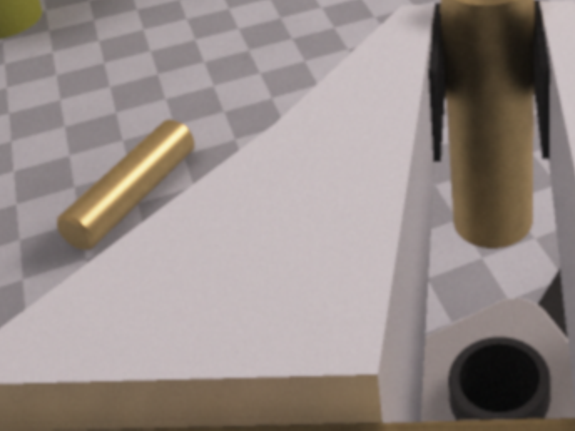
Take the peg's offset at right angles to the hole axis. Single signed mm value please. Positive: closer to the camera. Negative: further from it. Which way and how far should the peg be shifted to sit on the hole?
7.8
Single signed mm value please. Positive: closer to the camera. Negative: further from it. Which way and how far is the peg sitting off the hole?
-7.8
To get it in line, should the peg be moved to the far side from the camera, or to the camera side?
To the camera side, 7.8 mm.
